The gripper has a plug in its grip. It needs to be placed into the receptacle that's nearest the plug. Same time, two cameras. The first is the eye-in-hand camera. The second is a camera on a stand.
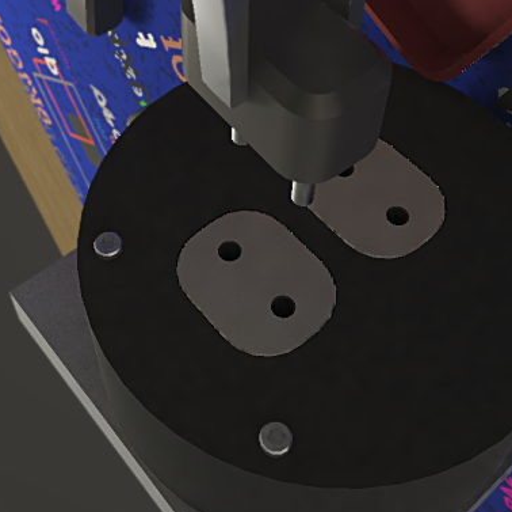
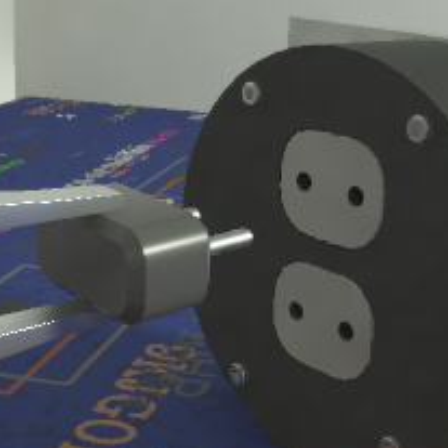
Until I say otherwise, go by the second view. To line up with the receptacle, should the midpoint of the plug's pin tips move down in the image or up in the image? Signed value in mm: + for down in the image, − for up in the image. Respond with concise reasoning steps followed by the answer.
Leading end at [220, 225], receptacle at [329, 189]
Gap along the axis ≈ 39.3 mm
Pushed straight in, it lands at [329, 202]
Its miss has a component of 13.4 px down in the image
Scale that way ≈ 3.7 px/mm
Offset = 13.4 / 3.7 = 3.6 mm
So: -3.6

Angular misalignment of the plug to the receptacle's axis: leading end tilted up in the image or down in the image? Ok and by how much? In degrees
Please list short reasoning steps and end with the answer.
Leading end at [220, 225]
30 mm back along its center line: [119, 250]
If it were straight, that would be at [119, 247]
The difference has a component of 3.0 px down in the image
At about 4.5 px/mm, that's 3.0 / 4.5 = 0.7 mm
Its tail end leans asin(0.7 / 30) = 1° that way, so its leading end points up in the image
So: Up, 1 degree

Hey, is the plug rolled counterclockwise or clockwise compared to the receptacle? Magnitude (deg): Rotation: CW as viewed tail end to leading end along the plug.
Clockwise, 2 degrees

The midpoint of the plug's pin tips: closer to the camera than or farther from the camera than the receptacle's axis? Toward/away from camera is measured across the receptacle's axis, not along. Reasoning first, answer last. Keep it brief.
The second view: leading end at [220, 225], receptacle at [329, 189]
The first view: leading end at [271, 167], receptacle at [255, 278]
Let g be the gap along the axis, d the offset away from the second view's camera, and s the offset downward in the second view
s ≈ 3.6 mm
In the second view it looks 27.6 mm out along the axis: 0.69 g + 0.73 d - 0.01 s = 27.6
In the first view it looks 21.9 mm out along the axis: 0.49 g - 0.38 d + 0.78 s = 21.9
Solving: g = 39.4 mm, d = 0.6 mm
So: Farther

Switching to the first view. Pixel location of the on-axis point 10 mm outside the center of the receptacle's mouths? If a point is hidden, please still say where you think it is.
[256, 255]

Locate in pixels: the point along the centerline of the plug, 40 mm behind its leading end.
[283, 23]

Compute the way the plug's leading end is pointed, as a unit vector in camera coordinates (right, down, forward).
[-0.02, 0.68, 0.74]

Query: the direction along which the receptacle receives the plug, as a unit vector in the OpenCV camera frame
[0.00, 0.66, 0.75]

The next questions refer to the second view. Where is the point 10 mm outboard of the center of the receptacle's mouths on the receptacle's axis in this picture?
[303, 194]

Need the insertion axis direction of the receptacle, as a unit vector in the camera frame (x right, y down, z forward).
[0.70, -0.14, 0.70]

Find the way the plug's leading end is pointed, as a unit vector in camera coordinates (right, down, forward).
[0.70, -0.16, 0.70]

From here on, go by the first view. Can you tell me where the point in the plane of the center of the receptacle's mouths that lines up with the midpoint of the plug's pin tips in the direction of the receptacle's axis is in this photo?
[266, 267]
